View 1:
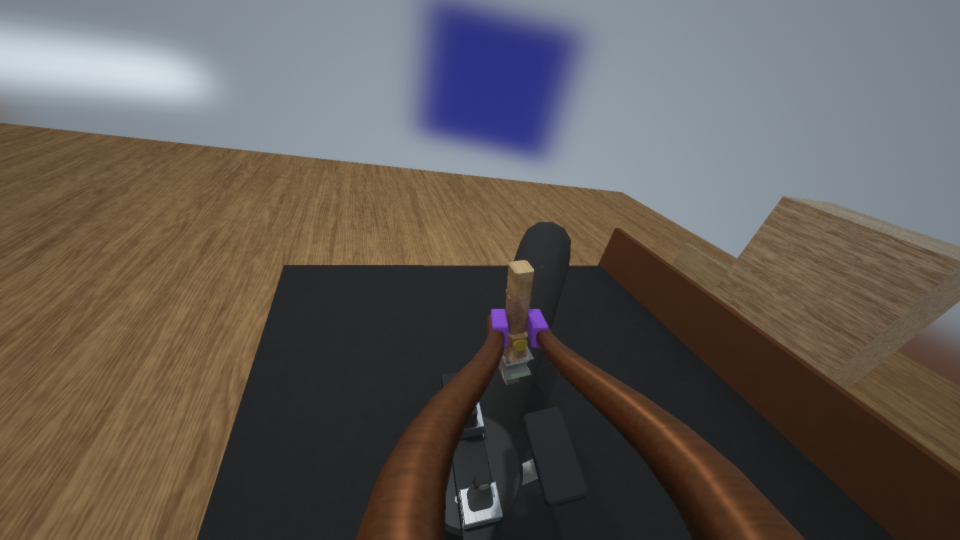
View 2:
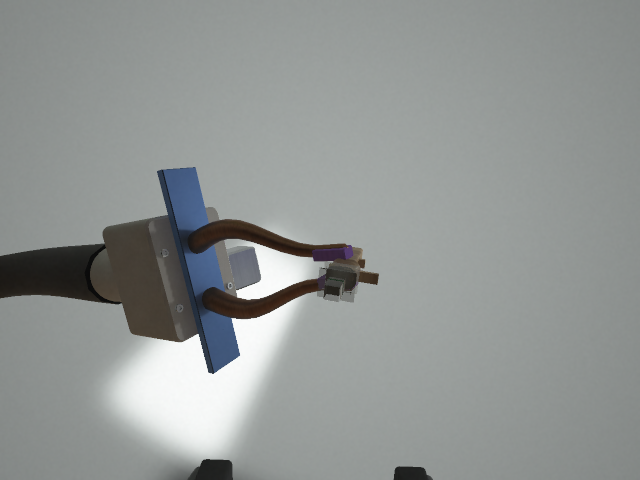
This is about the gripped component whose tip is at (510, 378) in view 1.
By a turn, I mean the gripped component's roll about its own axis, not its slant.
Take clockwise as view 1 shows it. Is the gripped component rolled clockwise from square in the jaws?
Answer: no

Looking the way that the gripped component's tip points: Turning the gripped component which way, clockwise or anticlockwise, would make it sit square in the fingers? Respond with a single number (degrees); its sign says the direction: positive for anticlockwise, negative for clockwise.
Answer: -16

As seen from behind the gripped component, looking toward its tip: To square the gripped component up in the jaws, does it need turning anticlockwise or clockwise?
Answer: clockwise

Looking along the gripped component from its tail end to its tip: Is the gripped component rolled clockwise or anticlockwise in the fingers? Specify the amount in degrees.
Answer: 16° anticlockwise
